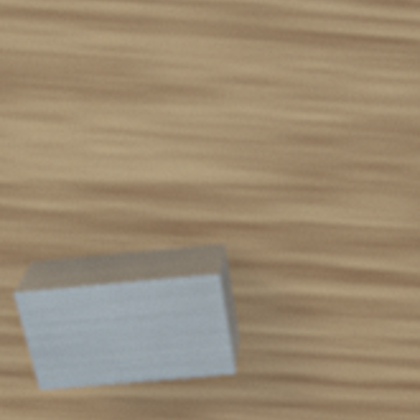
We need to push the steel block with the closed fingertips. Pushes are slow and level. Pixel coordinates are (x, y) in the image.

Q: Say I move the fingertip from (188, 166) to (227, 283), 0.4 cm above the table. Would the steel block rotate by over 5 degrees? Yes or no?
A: Yes
